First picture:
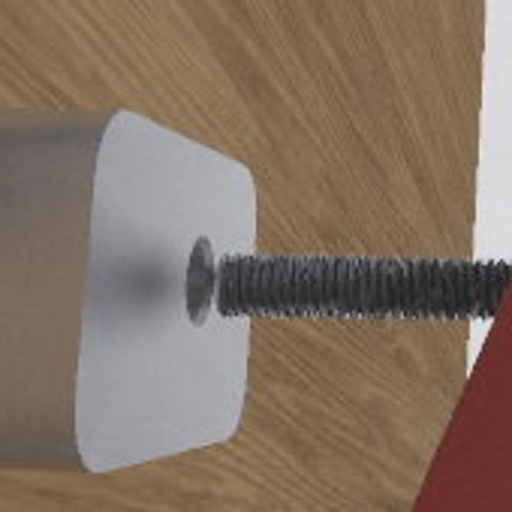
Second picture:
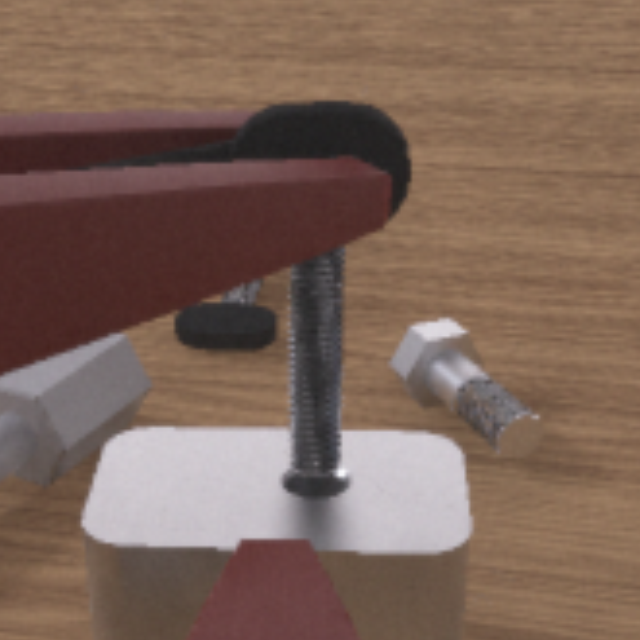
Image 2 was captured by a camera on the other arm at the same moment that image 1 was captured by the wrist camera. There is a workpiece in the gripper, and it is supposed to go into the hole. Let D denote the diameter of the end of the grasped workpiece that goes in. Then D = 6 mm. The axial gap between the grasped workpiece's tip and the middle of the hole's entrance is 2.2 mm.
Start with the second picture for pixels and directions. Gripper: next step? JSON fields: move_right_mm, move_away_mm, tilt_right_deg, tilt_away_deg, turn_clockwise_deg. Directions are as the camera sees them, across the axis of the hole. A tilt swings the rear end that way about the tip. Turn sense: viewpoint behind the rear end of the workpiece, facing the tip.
{"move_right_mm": 0.1, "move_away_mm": 0.2, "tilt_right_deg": 0, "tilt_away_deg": 0, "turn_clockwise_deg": 0}
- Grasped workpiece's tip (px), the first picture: (223, 284)
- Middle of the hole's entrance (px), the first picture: (200, 281)
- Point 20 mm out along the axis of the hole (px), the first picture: (419, 286)
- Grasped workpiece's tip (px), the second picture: (315, 464)
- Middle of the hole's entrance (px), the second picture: (315, 480)
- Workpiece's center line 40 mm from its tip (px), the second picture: (318, 119)
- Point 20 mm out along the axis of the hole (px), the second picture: (317, 322)
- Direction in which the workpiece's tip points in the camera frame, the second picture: [0.05, 0.85, 0.52]
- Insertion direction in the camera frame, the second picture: [0.04, 0.85, 0.52]
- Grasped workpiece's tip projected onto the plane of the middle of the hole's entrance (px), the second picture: (314, 481)
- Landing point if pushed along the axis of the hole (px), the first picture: (200, 284)

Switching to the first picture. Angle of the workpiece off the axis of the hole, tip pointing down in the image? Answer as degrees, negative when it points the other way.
0

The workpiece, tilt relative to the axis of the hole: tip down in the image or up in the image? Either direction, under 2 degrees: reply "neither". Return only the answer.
neither
